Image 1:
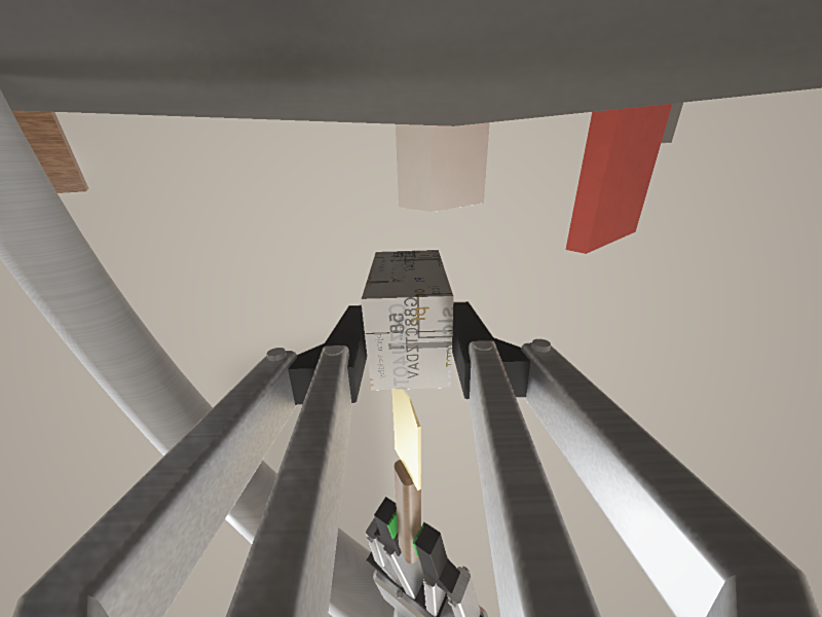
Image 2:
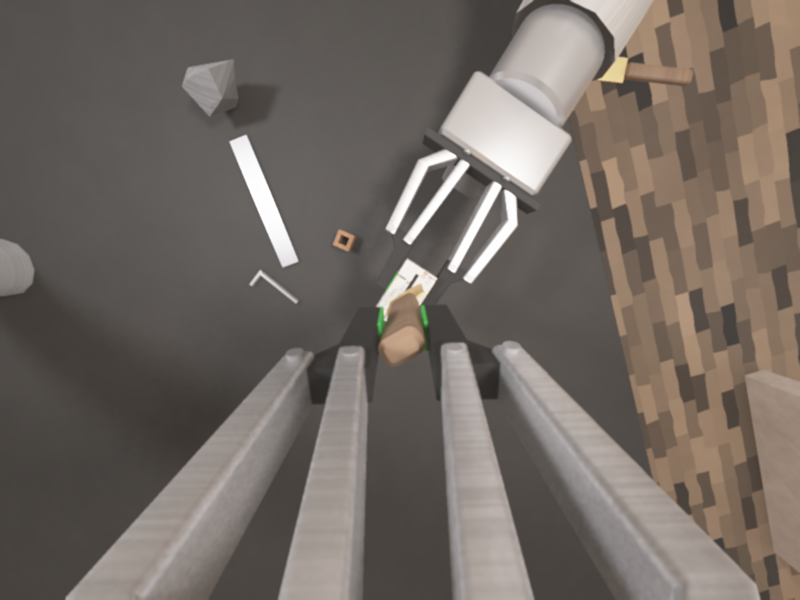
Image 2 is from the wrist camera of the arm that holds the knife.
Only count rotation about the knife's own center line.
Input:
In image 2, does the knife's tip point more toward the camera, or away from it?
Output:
away

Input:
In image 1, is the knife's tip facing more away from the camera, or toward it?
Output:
toward

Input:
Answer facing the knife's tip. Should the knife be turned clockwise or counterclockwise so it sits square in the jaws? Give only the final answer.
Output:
counterclockwise

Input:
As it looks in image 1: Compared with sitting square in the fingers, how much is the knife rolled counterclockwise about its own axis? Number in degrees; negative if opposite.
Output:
-29

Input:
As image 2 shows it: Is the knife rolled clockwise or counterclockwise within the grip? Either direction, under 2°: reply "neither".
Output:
counterclockwise

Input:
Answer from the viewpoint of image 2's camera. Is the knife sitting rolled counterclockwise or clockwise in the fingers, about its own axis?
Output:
counterclockwise
